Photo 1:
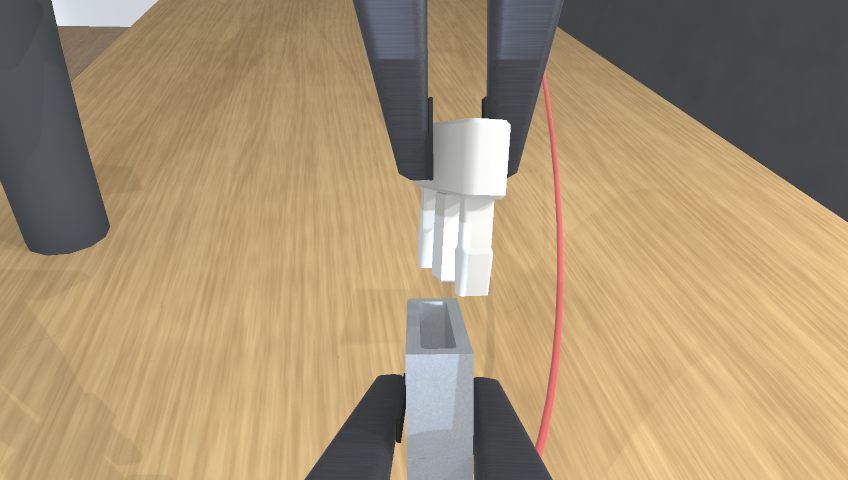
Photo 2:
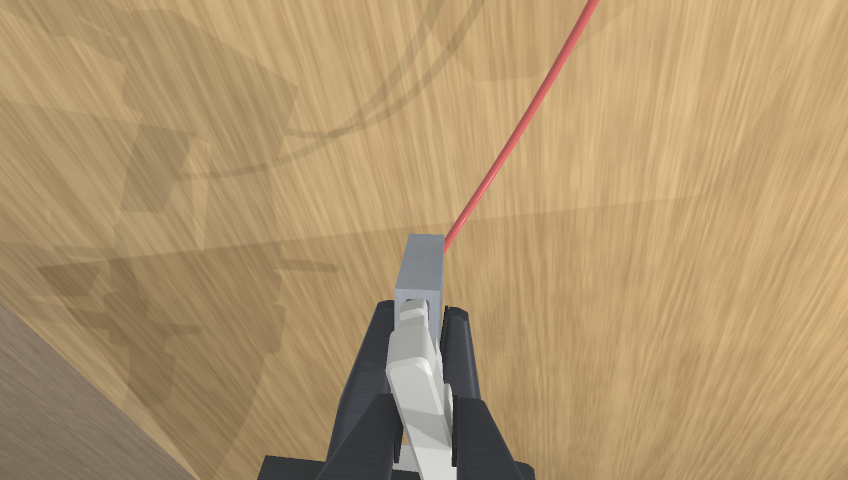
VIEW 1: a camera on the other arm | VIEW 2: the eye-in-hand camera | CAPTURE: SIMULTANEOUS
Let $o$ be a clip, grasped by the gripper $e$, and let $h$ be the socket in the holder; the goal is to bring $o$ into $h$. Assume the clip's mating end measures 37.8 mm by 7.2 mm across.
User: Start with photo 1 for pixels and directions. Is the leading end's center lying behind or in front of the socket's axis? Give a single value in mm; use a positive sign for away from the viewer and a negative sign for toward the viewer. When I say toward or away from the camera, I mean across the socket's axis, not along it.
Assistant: +7.1

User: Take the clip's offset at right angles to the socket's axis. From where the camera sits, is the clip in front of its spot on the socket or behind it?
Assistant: behind

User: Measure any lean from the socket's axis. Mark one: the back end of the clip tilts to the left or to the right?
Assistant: right

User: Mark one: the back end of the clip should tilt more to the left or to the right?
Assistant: left

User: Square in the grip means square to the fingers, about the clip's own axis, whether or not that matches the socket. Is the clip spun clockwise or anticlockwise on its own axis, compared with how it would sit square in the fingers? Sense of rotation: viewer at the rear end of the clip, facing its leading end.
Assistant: anticlockwise

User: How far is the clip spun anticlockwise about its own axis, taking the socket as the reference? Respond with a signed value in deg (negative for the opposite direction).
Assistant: +16

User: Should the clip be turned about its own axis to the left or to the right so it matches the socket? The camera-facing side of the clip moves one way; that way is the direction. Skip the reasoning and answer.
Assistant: left
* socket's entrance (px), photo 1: [435, 321]
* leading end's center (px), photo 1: [449, 278]
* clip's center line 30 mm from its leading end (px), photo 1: [456, 160]
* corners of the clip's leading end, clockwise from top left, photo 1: [417, 265], [441, 265], [488, 295], [459, 296]
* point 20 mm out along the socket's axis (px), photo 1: [434, 241]
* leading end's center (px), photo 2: [427, 349]
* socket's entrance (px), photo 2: [416, 352]
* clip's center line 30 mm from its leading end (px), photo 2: [427, 411]
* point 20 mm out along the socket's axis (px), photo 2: [411, 389]
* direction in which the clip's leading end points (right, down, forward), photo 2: [0.00, -0.35, 0.94]
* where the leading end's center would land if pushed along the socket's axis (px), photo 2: [429, 334]
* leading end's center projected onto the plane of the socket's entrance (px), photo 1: [449, 313]
